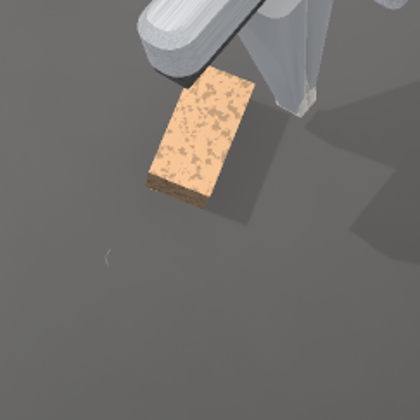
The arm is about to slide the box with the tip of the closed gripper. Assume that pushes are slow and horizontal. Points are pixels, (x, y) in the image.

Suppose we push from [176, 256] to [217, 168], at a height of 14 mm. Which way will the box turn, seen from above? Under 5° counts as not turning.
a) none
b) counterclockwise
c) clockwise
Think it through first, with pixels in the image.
In the image, it goes mostly up.
The center of mass is at [199, 136].
The push's line passes right of the center of mass.
Pushing up, right of the center of mass, turns it counterclockwise.
Answer: b
